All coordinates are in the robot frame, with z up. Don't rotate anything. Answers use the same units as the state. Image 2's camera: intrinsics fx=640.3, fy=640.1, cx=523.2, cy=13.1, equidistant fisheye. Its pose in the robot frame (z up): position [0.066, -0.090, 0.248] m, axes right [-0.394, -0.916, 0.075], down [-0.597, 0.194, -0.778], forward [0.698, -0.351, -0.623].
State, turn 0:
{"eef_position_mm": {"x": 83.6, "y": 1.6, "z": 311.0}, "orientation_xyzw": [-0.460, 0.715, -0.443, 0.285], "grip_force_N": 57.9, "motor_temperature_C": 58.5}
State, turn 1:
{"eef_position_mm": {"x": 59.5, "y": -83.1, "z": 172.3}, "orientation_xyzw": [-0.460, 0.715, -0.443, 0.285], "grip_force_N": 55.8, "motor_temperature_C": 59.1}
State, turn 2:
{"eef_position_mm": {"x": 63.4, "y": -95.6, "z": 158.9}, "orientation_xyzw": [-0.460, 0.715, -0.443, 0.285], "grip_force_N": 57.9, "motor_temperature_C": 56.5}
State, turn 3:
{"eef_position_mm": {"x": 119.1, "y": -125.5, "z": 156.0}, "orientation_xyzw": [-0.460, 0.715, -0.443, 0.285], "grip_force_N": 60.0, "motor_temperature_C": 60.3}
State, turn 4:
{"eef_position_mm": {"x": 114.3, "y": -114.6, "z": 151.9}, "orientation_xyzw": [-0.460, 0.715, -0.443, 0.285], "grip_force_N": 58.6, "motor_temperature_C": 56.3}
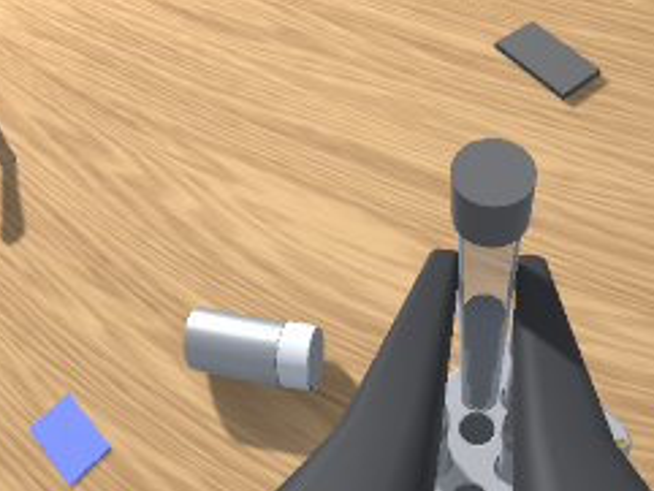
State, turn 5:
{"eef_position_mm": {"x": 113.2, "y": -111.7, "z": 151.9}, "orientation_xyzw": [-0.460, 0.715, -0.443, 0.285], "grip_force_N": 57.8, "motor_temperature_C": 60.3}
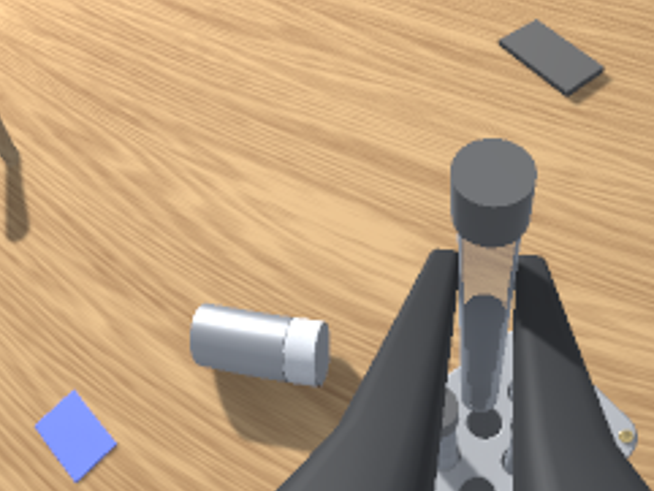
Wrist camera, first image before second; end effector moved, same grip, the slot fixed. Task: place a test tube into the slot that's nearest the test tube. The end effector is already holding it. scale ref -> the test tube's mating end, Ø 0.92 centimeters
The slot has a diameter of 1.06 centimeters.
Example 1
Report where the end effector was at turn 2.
{"x": 63.4, "y": -95.6, "z": 158.9}
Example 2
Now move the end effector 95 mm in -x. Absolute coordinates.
{"x": 18.2, "y": -111.7, "z": 151.9}
